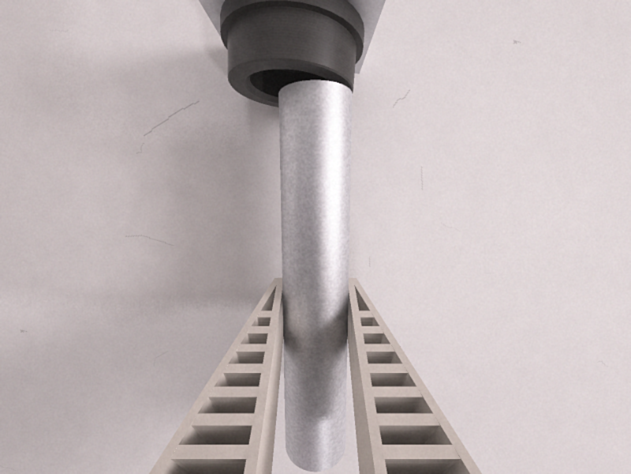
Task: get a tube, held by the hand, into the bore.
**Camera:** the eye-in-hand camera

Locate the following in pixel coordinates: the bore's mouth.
(291, 90)

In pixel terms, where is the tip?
(315, 95)

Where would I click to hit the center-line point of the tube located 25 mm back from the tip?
(315, 179)

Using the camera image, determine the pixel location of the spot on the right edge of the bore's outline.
(332, 93)

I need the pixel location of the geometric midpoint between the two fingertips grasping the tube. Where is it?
(315, 290)

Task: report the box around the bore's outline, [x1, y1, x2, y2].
[250, 71, 332, 104]

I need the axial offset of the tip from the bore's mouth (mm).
1.8

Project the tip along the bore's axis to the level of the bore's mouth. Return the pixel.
(315, 89)

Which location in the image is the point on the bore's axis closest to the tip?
(291, 96)

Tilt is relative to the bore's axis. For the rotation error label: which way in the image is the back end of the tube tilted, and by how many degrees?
Right, 3°

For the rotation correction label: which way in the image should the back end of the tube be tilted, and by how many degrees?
Left, 3°

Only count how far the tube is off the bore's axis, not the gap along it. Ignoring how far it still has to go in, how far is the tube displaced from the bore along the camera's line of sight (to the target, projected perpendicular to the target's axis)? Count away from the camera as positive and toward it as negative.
-2.2 mm

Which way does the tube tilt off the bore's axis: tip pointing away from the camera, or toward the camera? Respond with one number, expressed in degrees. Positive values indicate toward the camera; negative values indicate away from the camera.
0

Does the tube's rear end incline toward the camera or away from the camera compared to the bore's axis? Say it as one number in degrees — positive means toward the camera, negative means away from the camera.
0
